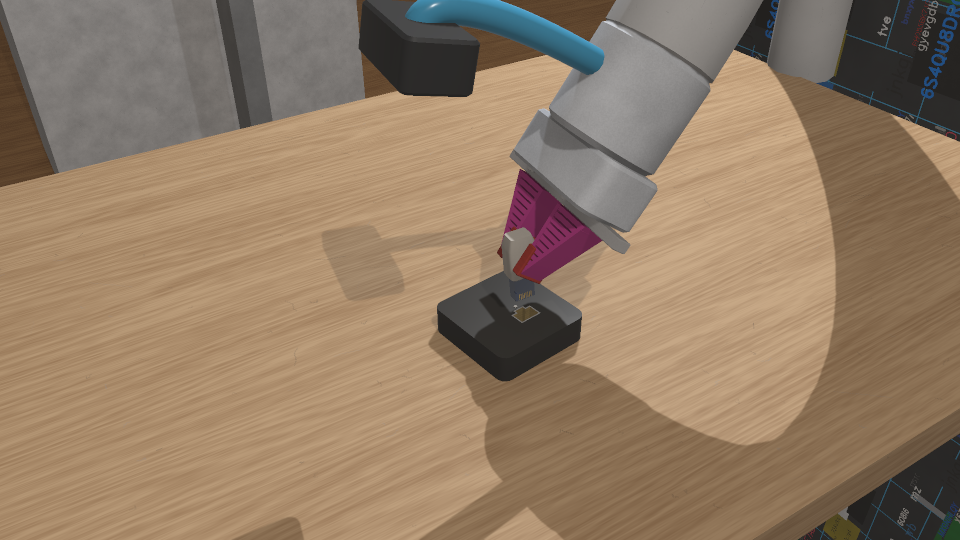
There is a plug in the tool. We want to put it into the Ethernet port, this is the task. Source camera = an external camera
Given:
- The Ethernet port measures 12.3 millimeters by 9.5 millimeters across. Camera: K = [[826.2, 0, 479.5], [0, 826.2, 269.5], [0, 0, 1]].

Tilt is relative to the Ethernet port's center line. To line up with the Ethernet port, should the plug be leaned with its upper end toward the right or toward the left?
Its upper end should be leaned toward the right.

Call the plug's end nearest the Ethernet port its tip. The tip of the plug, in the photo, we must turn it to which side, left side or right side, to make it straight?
left

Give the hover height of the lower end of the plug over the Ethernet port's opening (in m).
0.0100

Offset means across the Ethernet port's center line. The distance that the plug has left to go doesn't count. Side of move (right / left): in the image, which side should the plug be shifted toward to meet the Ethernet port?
Right

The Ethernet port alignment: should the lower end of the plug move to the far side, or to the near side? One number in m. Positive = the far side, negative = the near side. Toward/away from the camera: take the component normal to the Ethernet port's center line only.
-0.0036

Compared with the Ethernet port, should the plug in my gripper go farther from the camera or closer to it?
It should go closer to the camera.

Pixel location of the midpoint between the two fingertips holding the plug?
x=517, y=268

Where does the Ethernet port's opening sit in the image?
x=526, y=314

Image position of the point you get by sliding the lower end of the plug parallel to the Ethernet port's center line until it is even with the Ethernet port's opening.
x=522, y=309

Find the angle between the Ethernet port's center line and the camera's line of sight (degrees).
52

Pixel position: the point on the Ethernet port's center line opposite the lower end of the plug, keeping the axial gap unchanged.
x=526, y=299

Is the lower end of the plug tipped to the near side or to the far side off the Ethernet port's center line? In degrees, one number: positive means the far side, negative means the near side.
-1

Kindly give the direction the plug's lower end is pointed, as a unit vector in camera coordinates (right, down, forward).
[0.09, 0.82, 0.56]

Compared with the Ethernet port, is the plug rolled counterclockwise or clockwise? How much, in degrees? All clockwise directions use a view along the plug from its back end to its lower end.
14° clockwise

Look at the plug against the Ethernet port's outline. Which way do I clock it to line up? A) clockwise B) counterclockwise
B

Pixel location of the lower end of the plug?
x=522, y=295

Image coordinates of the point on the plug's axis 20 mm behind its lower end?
x=520, y=265

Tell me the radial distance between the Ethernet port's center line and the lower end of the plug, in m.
0.0042
